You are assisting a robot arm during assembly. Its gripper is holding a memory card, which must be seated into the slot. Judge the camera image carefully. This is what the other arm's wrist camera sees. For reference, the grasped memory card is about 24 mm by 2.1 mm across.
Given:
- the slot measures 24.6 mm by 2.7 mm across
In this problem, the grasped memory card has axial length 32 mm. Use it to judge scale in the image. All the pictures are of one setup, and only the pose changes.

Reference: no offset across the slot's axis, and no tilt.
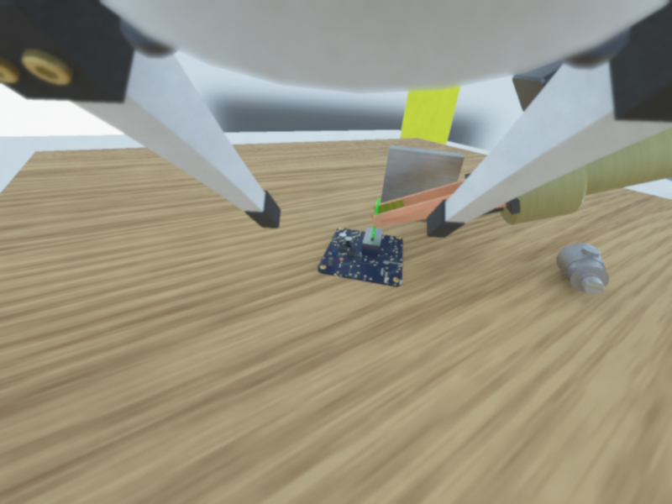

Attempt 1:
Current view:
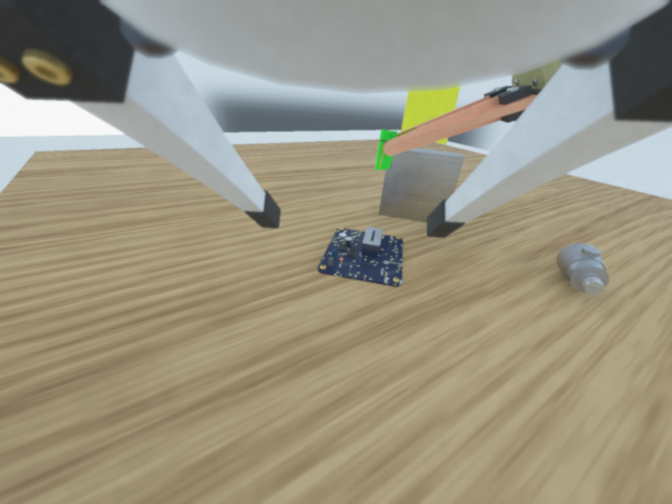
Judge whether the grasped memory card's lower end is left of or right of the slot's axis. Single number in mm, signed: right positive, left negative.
0
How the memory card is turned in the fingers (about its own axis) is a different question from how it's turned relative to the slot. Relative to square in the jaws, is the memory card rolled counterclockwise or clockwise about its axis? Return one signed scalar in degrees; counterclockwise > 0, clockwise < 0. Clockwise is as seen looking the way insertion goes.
-32
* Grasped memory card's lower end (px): [383, 169]

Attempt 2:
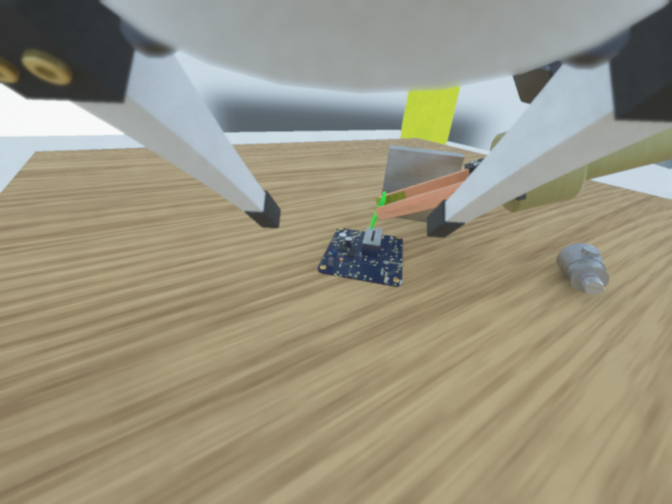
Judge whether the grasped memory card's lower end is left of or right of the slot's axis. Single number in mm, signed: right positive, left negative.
-3
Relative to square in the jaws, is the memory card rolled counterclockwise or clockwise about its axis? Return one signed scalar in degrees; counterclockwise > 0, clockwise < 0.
-2
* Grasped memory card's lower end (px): [371, 224]

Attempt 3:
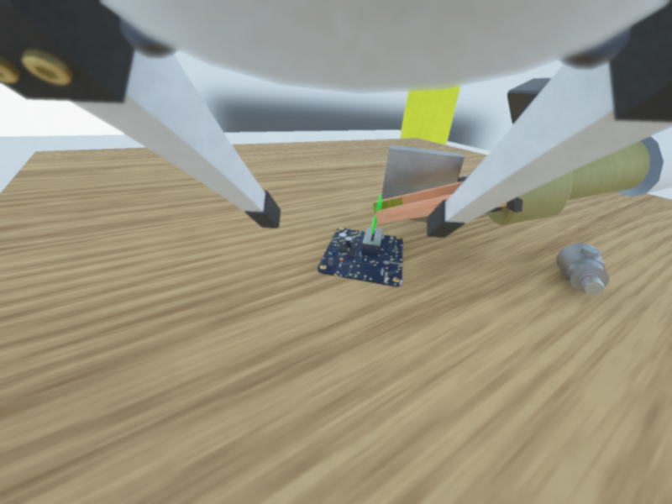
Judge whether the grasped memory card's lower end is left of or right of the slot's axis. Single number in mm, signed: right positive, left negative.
-2
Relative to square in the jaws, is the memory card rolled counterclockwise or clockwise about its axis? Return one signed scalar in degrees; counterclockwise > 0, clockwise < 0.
-5
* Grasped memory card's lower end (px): [372, 229]

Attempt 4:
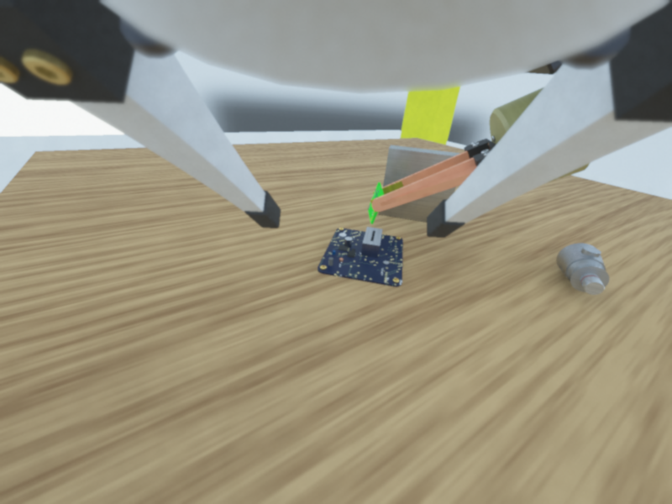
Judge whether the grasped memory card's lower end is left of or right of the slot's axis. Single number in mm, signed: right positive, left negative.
-6
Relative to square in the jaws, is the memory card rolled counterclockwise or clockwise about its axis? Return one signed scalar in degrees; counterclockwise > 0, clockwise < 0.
18
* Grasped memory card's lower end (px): [370, 216]

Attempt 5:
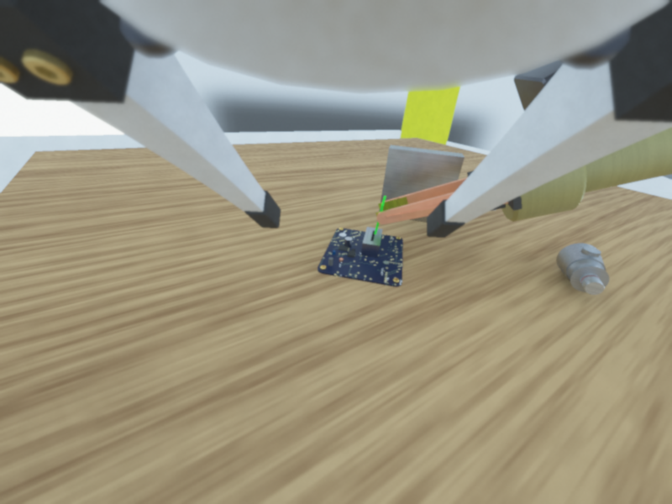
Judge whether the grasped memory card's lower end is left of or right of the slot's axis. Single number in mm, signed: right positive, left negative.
3
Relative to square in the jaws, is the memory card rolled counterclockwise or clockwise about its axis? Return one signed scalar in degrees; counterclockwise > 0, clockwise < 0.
-2
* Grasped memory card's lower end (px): [376, 228]

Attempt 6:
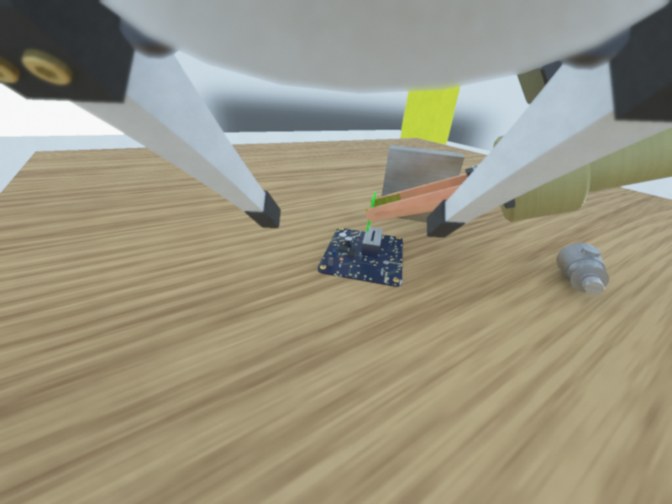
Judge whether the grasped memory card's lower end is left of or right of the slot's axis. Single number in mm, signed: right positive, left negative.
-6
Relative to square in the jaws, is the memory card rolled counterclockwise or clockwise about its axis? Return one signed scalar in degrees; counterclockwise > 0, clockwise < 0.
4
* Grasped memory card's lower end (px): [368, 226]
